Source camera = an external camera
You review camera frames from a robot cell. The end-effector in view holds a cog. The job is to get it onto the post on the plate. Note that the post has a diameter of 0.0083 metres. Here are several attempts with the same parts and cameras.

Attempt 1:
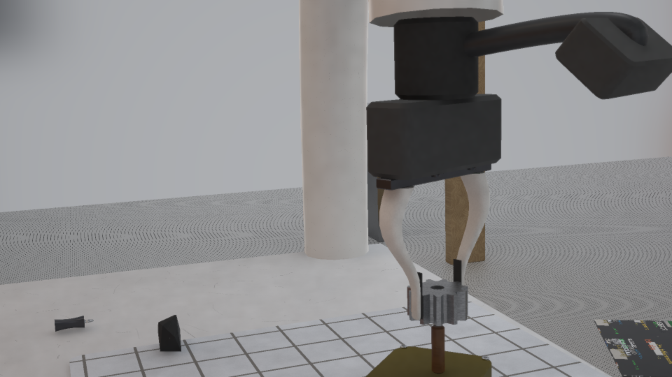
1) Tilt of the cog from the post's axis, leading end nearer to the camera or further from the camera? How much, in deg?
0°
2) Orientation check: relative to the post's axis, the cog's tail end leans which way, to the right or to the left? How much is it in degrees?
0°
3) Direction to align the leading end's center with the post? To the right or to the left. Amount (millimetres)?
0.0 mm
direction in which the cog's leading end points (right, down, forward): [0.03, 0.99, 0.16]

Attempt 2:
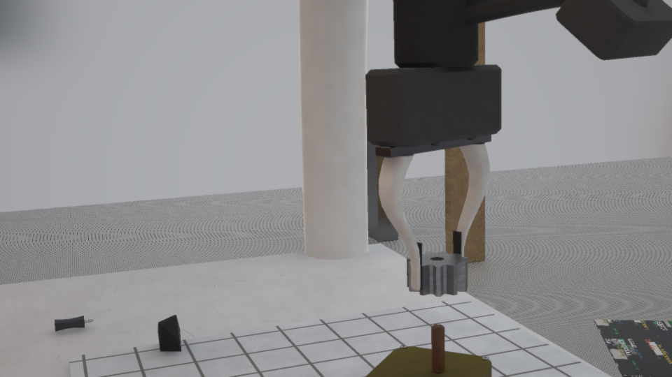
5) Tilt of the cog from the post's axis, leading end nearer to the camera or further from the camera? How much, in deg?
0°
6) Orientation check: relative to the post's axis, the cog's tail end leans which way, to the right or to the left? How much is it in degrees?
0°
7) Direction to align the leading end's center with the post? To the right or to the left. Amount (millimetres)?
0.0 mm
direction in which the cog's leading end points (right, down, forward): [0.03, 0.99, 0.16]
